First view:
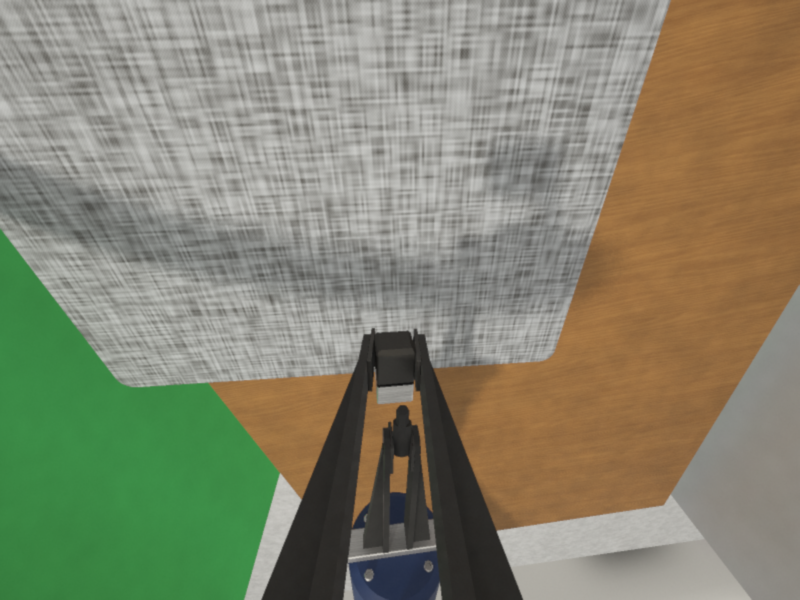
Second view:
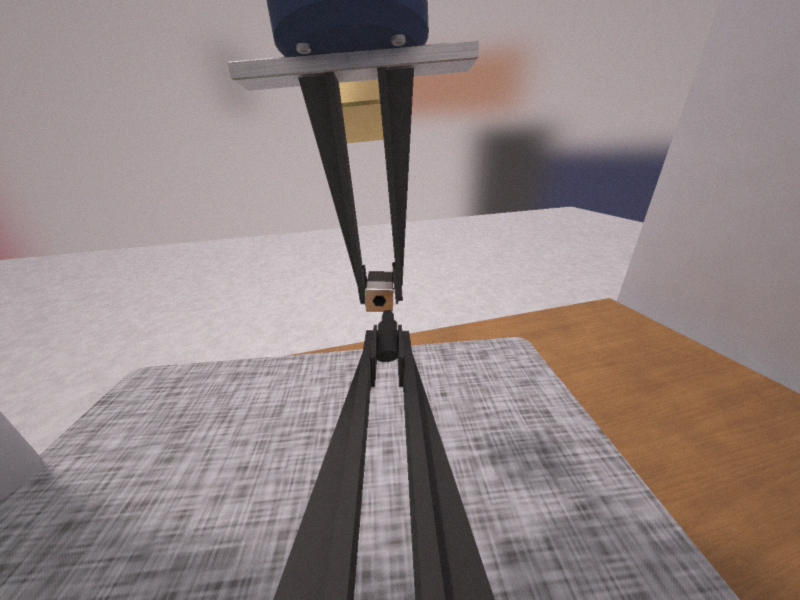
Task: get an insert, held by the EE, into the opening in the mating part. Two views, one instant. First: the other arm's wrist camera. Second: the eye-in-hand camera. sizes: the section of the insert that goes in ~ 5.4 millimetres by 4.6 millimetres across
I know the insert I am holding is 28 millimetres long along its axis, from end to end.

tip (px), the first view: (402, 409)
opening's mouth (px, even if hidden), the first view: (393, 390)
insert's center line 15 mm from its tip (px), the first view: (401, 433)
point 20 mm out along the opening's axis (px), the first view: (392, 424)
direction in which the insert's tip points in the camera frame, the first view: [0.03, -0.87, -0.49]
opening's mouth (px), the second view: (379, 301)
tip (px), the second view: (387, 314)
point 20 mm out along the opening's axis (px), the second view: (377, 323)
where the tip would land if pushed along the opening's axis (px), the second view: (388, 301)
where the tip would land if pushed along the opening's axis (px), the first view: (403, 388)
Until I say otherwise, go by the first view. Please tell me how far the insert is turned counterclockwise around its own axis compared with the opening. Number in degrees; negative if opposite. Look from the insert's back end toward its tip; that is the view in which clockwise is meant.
12
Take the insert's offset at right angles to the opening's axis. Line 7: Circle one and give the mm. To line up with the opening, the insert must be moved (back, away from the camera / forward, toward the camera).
Forward, toward the camera, 0.9 mm
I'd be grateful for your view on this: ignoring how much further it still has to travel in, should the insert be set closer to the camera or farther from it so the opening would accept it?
closer
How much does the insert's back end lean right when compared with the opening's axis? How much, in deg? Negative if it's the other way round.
0
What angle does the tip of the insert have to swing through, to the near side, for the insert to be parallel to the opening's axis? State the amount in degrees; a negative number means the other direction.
0
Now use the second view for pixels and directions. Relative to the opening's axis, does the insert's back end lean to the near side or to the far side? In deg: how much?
0°
